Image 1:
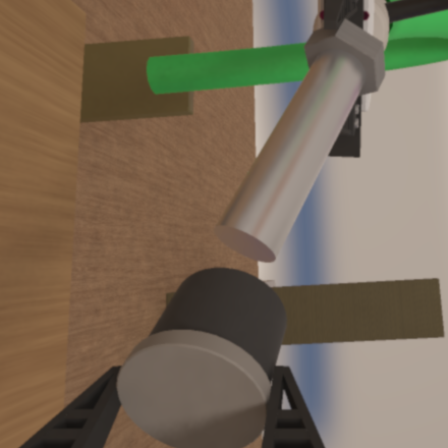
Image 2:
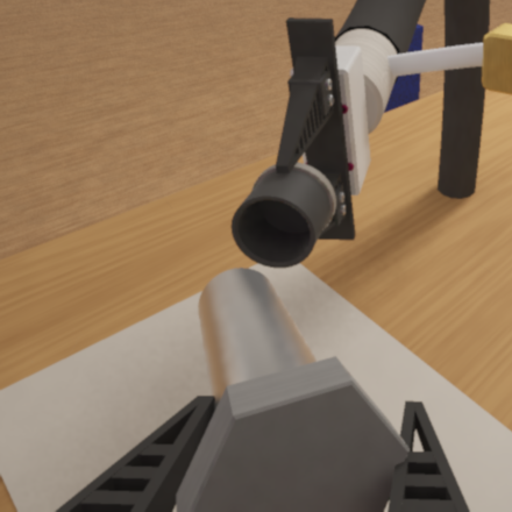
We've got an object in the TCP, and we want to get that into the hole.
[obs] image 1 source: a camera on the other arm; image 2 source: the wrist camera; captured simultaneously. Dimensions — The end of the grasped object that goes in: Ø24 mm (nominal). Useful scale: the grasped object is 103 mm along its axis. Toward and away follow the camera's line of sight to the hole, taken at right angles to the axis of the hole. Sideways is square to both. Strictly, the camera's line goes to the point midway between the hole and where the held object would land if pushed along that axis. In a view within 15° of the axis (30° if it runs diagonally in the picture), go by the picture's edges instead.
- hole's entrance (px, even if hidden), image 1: (230,314)
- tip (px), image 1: (244,244)
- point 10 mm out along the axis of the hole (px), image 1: (240,291)
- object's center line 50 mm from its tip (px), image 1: (303,138)
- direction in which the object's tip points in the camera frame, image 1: [-0.37, 0.77, -0.52]
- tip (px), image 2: (238,303)
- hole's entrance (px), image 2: (273,233)
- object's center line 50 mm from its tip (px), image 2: (259,364)
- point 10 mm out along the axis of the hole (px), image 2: (264,247)
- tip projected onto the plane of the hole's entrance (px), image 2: (273,246)
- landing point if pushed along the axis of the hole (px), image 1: (210,315)
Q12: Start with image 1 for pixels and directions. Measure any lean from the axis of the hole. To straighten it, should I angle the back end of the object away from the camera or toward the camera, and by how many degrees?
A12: Away from the camera, 34 degrees
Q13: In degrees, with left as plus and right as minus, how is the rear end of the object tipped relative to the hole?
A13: -4°
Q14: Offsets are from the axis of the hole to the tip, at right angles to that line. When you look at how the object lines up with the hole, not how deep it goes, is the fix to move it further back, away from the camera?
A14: No
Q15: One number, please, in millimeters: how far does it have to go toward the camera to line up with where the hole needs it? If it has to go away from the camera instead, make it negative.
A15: +3.1 mm
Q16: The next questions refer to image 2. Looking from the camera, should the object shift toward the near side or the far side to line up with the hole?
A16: Near side
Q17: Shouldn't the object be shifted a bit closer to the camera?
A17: Yes
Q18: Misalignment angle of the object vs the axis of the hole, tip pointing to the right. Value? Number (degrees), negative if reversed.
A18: -14
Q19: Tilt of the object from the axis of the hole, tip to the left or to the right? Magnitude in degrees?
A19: left, 14°
